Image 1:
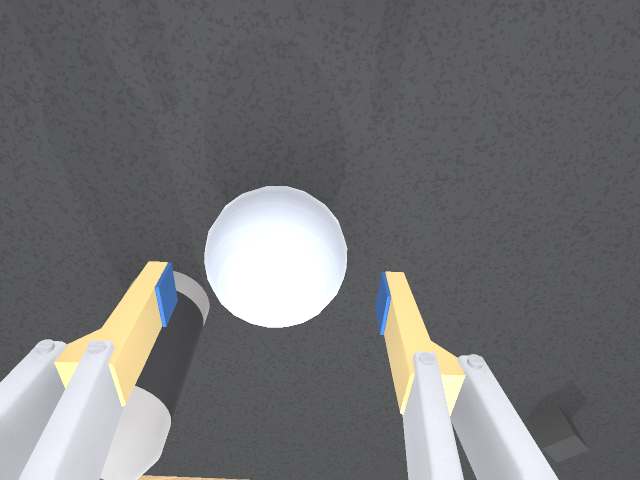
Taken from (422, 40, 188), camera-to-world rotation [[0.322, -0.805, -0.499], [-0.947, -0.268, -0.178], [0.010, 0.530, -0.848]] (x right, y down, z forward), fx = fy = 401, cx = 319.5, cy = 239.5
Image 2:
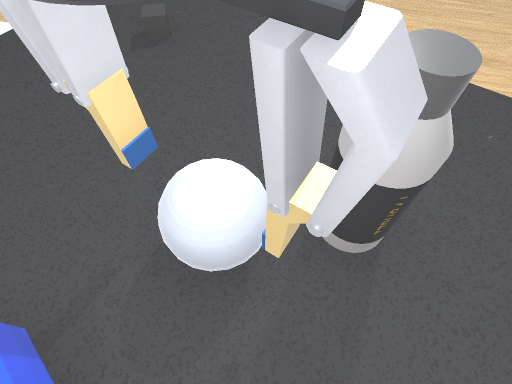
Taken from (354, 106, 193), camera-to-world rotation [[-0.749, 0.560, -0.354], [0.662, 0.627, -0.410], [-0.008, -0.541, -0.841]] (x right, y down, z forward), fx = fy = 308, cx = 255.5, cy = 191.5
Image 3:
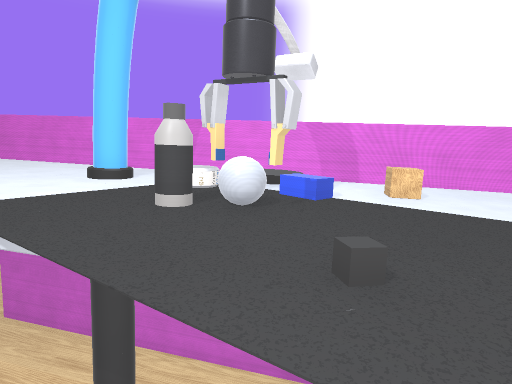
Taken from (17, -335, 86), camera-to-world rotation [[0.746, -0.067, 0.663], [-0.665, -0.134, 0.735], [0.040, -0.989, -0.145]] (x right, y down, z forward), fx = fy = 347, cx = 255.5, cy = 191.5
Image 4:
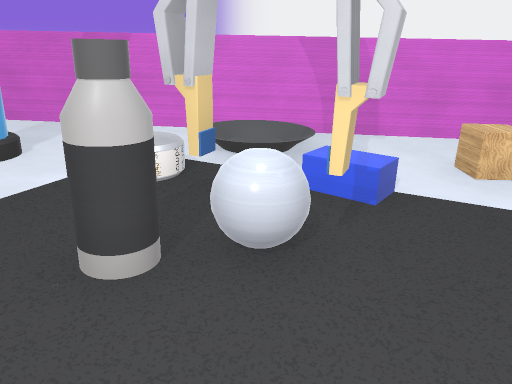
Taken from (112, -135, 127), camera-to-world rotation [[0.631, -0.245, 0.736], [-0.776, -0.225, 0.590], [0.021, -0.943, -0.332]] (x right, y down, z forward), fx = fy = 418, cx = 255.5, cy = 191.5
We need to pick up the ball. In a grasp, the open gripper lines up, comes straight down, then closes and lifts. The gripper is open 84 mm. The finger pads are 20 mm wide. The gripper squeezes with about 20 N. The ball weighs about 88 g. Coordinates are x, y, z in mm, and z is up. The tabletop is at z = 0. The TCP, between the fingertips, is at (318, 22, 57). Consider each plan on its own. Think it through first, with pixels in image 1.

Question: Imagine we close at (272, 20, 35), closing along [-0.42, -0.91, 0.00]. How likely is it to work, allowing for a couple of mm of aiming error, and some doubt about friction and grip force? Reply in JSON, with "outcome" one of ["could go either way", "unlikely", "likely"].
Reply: Open fingertips: (192, 282) and (319, 363)
Their height above the table: 35 mm
Way in: clear.
The fingers overlap it by 15 mm from their tips.
They only catch its edge, so the first finger pushes it aside.
Answer: {"outcome": "unlikely"}

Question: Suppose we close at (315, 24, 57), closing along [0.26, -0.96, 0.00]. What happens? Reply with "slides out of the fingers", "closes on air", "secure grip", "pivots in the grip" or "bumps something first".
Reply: Open fingertips: (170, 285) and (373, 293)
Their height above the table: 57 mm
Way in: clear.
The fingers overlap it by 8 mm from their tips.
They meet a corner or a slope.
That's too steep for friction to hold.
Answer: slides out of the fingers

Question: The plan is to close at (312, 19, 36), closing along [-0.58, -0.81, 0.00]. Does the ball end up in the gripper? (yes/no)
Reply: Open fingertips: (223, 201) and (335, 320)
Their height above the table: 36 mm
Way in: clear.
The fingers overlap it by 30 mm from their tips.
Width at the pads: 64 mm
Once gripped, the pads press on it about 10° from head-on.
Weight: about 88 g
Center of mass: (277, 256), 1 mm horizontally from the middle of where it's gripped
The pads can hold that.
Answer: yes

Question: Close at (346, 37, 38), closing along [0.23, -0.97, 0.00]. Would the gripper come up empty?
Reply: Open fingertips: (162, 188) and (366, 205)
Their height above the table: 38 mm
Way in: clear.
The fingers overlap it by 18 mm from their tips.
They only catch its edge, so the first finger pushes it aside.
Answer: Yes.
